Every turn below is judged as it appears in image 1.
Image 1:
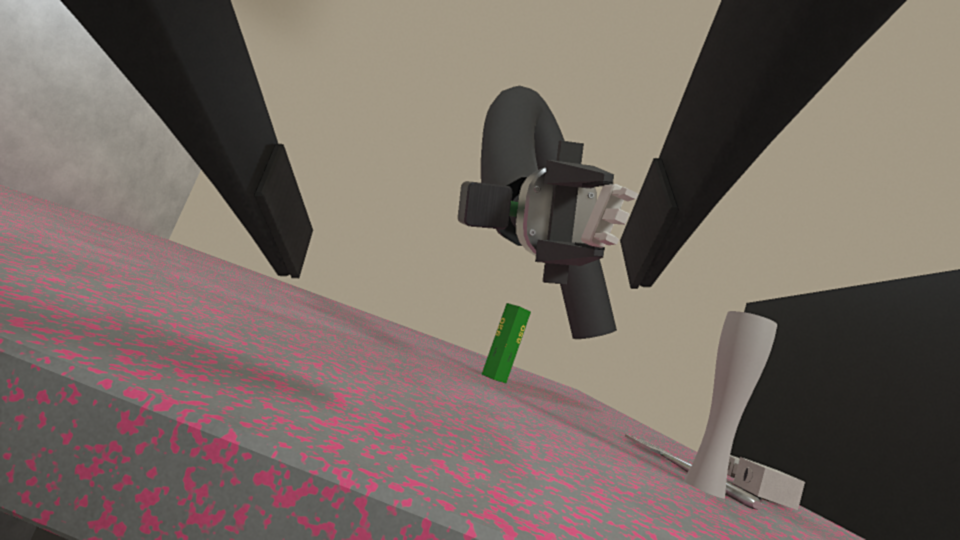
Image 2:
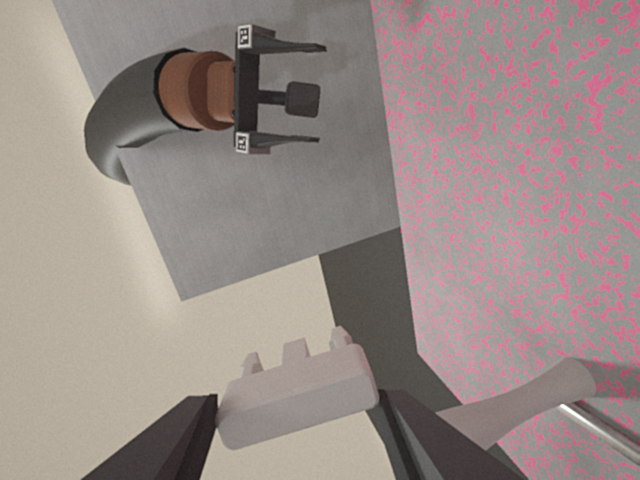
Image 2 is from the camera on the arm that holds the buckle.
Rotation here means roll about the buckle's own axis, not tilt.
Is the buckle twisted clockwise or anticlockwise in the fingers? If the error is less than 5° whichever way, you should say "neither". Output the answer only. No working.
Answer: Clockwise

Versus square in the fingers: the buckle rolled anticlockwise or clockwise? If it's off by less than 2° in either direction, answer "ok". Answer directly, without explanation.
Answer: Clockwise
